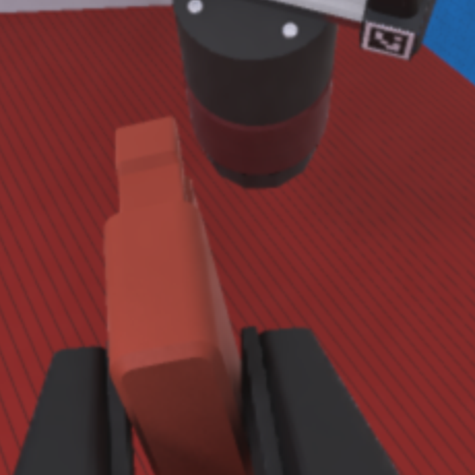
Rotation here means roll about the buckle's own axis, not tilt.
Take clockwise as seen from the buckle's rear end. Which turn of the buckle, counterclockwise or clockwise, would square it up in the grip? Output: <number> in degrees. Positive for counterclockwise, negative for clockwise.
-9.3
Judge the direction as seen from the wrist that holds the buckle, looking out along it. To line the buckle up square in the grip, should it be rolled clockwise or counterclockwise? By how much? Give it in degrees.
9.3° clockwise
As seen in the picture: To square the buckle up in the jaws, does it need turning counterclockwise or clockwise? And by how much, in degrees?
9.3° clockwise
